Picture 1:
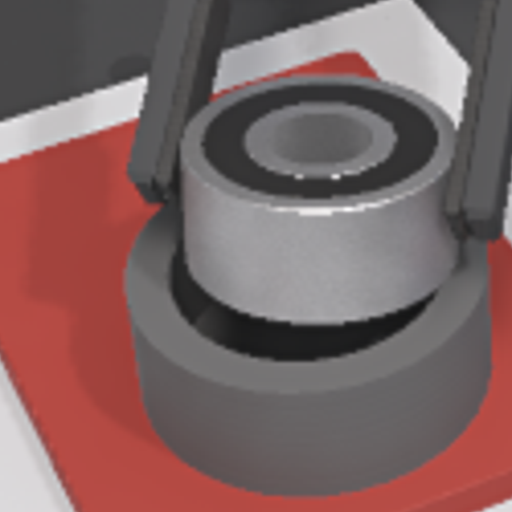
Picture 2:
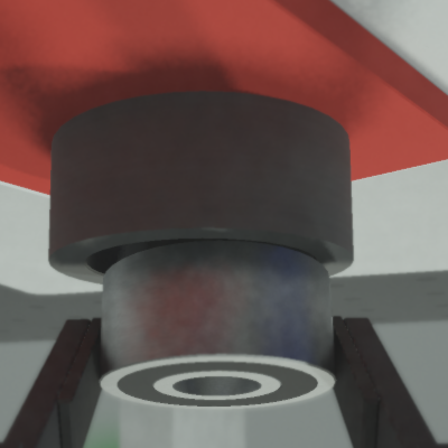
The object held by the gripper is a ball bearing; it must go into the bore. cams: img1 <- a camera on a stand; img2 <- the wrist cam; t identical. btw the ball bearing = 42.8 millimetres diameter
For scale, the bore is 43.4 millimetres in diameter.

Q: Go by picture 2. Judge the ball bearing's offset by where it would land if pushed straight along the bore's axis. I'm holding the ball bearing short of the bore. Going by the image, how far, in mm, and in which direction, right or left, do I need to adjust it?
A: 2.9 mm, left

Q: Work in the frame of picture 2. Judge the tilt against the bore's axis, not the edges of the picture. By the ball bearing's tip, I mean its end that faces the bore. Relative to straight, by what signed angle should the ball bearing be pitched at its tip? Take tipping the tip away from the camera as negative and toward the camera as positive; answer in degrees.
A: +10°
